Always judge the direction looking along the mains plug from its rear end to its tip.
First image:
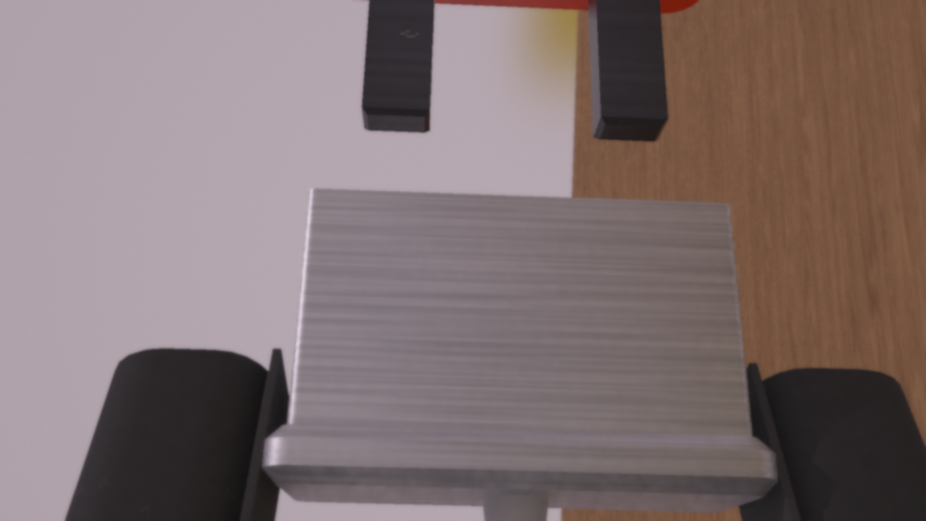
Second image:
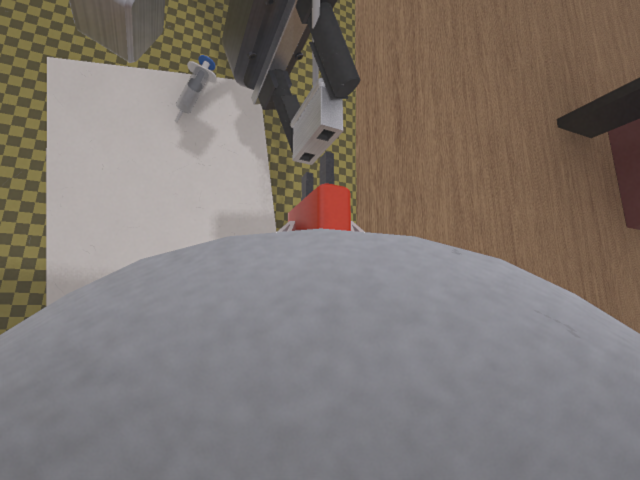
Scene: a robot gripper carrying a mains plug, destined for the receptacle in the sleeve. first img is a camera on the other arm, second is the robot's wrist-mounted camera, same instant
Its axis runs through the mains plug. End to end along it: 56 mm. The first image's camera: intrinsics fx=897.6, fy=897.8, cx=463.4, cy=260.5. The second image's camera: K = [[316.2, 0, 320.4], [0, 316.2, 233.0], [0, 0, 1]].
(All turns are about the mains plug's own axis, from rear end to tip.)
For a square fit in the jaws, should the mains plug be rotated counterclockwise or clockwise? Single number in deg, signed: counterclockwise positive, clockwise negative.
25.4
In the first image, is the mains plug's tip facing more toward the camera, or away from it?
toward
